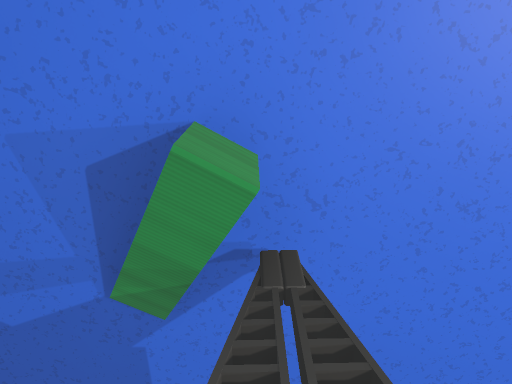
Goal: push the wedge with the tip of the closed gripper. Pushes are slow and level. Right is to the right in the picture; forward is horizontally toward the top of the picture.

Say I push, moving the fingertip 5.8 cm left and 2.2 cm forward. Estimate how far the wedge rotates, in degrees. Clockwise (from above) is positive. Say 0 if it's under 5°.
55
